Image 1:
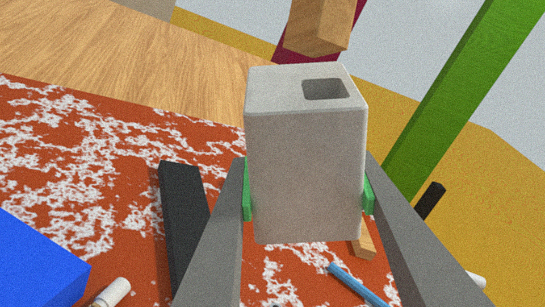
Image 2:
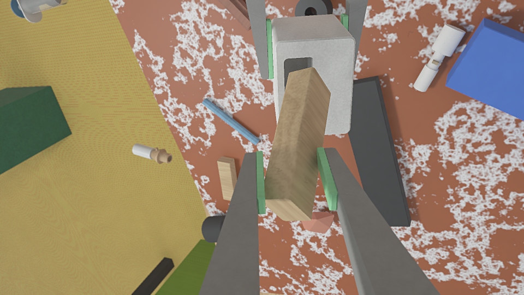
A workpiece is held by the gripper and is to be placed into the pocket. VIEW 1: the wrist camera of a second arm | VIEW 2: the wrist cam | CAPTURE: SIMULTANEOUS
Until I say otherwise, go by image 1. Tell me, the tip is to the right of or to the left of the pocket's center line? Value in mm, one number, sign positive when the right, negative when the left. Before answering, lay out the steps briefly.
Tip at (313, 48), pocket at (323, 88)
Gap along the axis ≈ 12.2 mm
Pushed straight in, it lands at (313, 91)
Its miss has a component of 9.9 px to the left
Scale that way ≈ 3.55 px/mm
Offset = 9.9 / 3.55 = 2.8 mm
So: -2.8

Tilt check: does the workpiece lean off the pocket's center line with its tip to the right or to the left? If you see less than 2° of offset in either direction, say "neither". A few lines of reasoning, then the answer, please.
Tip at (313, 48)
10 mm back along its center line: (320, 11)
If it were straight, that would be at (313, 8)
The difference has a component of 7.5 px to the right
At about 3.85 px/mm, that's 7.5 / 3.85 = 1.9 mm
Its rear end leans asin(1.9 / 10) = 11° that way, so its tip points to the left
So: left

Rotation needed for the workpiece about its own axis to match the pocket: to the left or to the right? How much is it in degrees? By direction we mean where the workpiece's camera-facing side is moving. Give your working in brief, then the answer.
Across its tip, its midline runs from (296, 41) to (329, 54)
Matched to the pocket, that would run from (293, 43) to (333, 52)
So it's rolled about 25° to the right
So: 25° left

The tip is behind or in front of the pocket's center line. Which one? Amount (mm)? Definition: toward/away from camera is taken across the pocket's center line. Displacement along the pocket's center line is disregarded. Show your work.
Image 1: tip at (313, 48), pocket at (323, 88)
Image 2: tip at (310, 83), pocket at (299, 79)
Let g be the gap along the axis, d the offset away from image 1's camera, and s the offset to the right in image 1
s ≈ -2.8 mm
In image 1 it looks 10.6 mm out along the axis: 0.94 g + 0.33 d = 10.6
In image 2 it looks 3.0 mm out along the axis: 0.36 g + 0.87 d - 0.34 s = 3.0
Solving: g = 12.2 mm, d = -2.7 mm
So: 2.7 mm in front

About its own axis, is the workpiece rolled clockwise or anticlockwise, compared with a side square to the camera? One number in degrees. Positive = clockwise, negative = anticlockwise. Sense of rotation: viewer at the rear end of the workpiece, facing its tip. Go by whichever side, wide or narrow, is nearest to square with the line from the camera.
-31

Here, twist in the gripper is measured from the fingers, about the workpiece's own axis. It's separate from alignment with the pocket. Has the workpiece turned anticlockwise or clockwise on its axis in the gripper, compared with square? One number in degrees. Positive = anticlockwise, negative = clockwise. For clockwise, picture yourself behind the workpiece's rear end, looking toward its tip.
+29

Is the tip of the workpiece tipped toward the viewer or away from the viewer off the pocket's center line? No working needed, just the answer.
toward

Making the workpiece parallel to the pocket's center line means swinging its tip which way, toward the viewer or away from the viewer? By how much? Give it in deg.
31° away
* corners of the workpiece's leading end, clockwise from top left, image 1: (281, 46), (314, 36), (349, 49), (312, 58)
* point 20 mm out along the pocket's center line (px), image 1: (324, 15)
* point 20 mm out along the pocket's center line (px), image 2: (304, 98)
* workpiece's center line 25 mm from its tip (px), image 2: (299, 138)
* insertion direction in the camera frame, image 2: [-0.01, -0.50, 0.87]
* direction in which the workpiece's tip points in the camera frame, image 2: [0.21, -0.85, 0.49]
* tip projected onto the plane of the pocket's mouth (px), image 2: (306, 73)

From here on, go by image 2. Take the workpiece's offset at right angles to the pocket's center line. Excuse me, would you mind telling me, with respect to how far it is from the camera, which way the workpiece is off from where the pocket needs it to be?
Too near the camera

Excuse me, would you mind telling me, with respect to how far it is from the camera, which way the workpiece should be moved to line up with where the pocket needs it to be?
Farther from the camera
